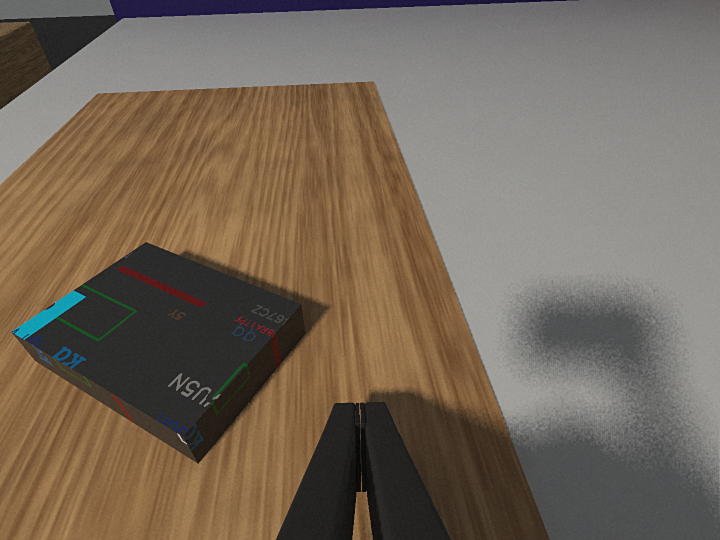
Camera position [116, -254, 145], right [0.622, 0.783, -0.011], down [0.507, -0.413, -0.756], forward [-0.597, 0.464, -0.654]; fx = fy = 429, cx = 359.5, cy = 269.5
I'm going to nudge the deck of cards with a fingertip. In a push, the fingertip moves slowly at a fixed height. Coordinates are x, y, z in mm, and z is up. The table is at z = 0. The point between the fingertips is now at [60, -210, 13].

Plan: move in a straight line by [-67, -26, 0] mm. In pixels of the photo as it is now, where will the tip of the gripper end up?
[202, 345]

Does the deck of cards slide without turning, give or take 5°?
Yes.

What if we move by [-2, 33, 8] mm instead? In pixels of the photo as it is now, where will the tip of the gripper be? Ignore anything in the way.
[429, 362]

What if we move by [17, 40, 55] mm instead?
[519, 285]

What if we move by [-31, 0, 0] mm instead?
[307, 370]

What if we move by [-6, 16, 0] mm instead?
[386, 394]

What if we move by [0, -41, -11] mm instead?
[252, 533]

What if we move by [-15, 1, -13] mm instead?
[337, 418]
